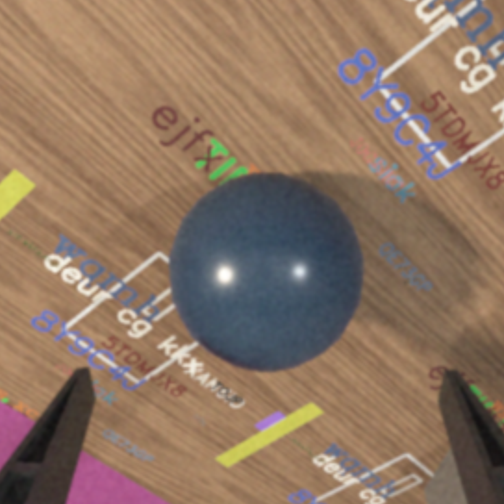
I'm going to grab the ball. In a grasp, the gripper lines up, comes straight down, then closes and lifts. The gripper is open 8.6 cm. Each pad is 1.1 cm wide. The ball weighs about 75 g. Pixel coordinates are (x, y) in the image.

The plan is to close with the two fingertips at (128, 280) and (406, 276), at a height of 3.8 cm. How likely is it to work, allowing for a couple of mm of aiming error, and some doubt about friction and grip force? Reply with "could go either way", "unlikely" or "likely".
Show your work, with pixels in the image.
Way in: clear.
The fingers overlap it by 2.4 cm from their tips.
Width at the pads: 5.9 cm
Once gripped, the pads press on it about 10° from head-on.
Weight: about 75 g
Center of mass: (266, 268), 0.2 cm horizontally from the middle of where it's gripped
The pads can hold that.
Answer: likely
